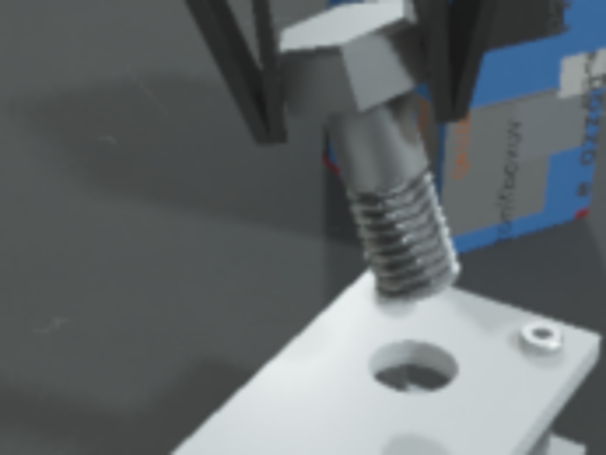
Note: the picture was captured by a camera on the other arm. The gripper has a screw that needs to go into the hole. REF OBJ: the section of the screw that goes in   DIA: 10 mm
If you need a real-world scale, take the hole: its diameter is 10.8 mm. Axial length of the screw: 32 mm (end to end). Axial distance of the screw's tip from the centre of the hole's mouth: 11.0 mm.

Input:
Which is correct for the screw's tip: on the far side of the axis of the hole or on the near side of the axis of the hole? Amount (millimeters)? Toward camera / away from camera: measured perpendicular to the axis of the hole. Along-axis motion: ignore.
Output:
Far side, 0.8 mm
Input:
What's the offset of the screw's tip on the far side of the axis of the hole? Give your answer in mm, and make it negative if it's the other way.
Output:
0.8
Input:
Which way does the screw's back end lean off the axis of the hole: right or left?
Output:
Left
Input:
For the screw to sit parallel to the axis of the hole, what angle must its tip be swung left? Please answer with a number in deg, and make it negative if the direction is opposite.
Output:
18
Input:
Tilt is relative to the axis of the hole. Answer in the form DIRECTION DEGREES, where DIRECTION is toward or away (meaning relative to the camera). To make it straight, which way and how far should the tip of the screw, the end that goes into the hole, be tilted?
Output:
away 7
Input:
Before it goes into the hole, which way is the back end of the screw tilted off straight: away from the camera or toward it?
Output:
The back end is tilted 7° away from the camera.
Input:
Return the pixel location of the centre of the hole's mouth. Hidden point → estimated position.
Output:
(412, 366)
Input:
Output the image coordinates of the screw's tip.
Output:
(418, 284)
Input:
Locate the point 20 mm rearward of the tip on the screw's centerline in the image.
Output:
(371, 125)
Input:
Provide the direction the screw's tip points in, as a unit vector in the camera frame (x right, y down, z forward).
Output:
[0.28, 0.89, 0.36]
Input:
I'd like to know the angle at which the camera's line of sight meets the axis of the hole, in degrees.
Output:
54 degrees
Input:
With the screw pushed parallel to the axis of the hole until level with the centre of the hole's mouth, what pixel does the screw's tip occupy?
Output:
(413, 362)
